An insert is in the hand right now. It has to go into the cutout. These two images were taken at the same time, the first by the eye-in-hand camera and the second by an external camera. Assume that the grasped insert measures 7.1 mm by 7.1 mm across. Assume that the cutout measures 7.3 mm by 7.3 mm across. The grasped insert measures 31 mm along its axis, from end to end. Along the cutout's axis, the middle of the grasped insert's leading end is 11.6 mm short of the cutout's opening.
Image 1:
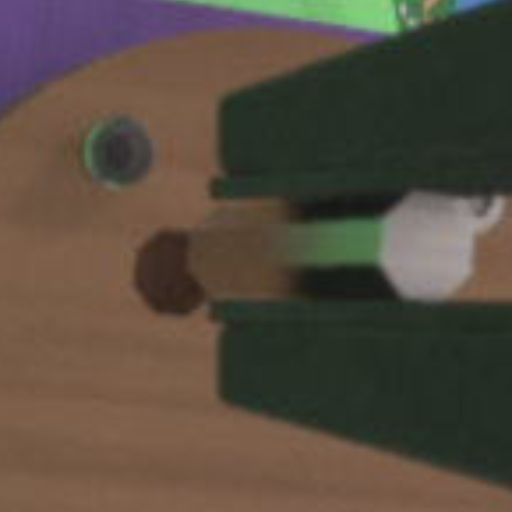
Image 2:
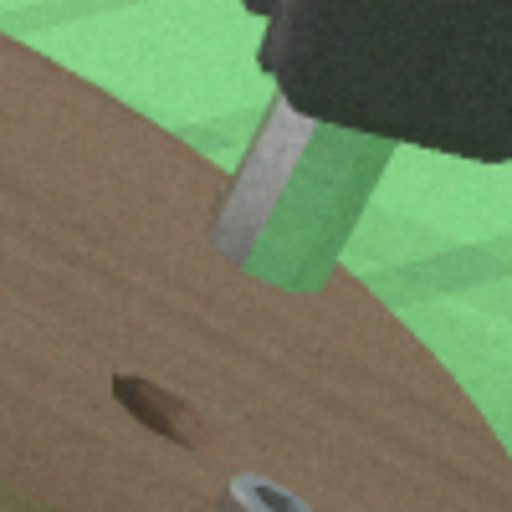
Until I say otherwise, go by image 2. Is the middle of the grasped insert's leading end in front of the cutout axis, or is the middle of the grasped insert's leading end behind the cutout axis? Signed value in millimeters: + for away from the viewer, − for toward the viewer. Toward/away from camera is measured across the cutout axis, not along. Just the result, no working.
-1.8
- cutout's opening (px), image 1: (174, 272)
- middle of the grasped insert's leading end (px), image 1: (227, 253)
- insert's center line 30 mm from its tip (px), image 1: (418, 247)
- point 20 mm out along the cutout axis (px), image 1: (256, 276)
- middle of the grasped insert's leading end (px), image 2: (264, 256)
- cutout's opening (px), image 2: (165, 413)
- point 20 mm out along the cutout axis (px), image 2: (349, 126)
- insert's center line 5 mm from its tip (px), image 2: (303, 180)
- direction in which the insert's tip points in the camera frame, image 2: [-0.38, 0.75, 0.55]
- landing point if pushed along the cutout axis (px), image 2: (158, 421)
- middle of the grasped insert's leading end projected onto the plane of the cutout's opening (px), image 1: (182, 252)
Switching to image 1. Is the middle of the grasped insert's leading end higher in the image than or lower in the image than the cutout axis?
higher
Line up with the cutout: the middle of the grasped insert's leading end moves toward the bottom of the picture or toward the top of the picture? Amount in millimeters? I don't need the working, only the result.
down, 1.7 mm
